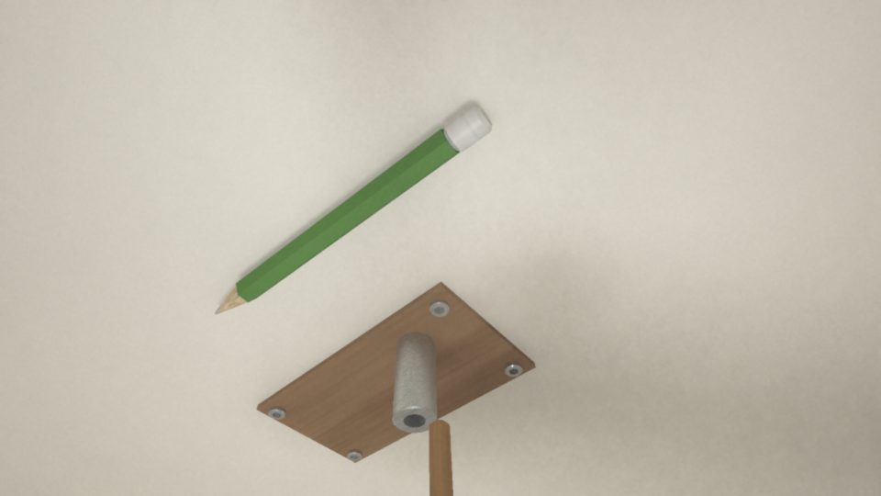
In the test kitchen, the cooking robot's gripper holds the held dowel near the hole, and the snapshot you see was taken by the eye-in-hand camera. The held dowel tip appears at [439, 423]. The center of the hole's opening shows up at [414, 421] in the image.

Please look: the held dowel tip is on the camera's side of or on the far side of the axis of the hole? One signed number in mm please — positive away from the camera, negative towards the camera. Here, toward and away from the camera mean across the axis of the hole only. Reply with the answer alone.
-3.9

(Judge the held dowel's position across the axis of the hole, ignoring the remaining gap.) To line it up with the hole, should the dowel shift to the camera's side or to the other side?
the other side
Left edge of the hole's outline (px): [403, 421]
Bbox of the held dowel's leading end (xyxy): [432, 419, 446, 427]
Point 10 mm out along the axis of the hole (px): [414, 455]
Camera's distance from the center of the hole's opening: 14.0 cm
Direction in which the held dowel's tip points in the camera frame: [-0.02, -0.59, 0.80]
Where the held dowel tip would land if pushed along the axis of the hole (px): [438, 412]
